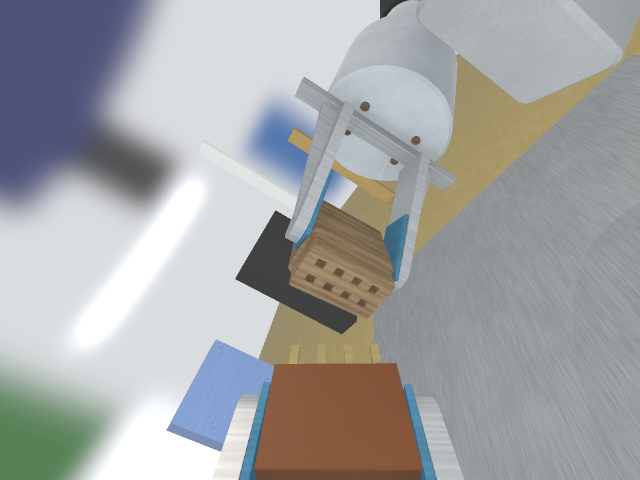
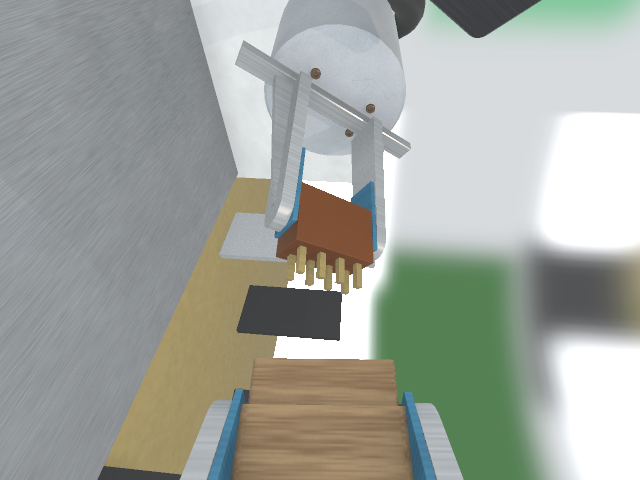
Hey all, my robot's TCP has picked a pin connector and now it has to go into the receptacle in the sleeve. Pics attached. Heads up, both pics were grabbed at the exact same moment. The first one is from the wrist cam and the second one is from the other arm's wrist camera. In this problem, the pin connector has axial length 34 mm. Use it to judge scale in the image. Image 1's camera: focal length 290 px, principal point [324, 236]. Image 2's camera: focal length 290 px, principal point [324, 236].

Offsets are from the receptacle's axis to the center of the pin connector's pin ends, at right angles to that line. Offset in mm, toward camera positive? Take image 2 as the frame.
-7 mm
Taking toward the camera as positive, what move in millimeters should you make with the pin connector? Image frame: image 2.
7 mm
